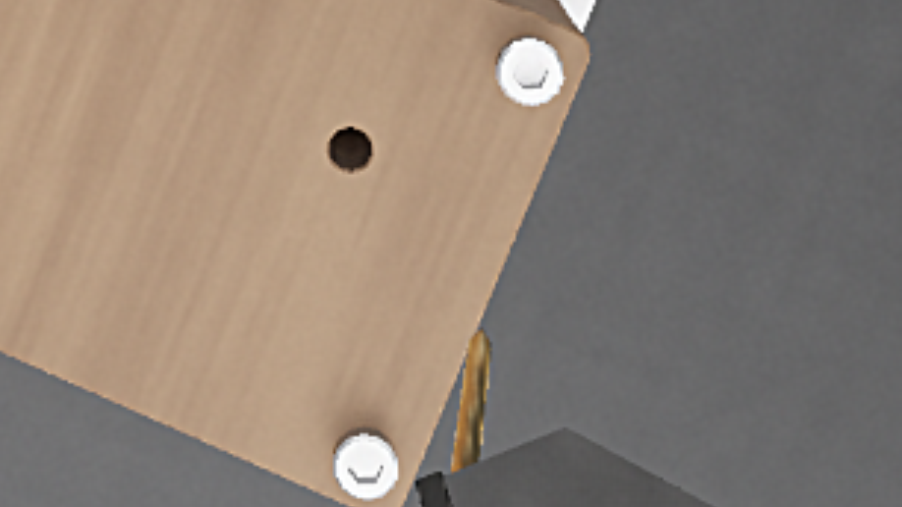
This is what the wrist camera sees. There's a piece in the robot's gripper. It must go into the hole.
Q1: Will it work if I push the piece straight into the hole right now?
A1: No. Tilt the piece's back end 9 degrees to the right, pivoting on its leading end. Move the piece 0.0097 m to the left and 0.0049 m toward the viewer. Then push it straight in.
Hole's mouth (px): (350, 149)
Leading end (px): (481, 330)
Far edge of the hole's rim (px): (352, 170)
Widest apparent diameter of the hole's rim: 44 px
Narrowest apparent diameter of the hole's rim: 43 px
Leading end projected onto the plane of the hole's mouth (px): (449, 185)
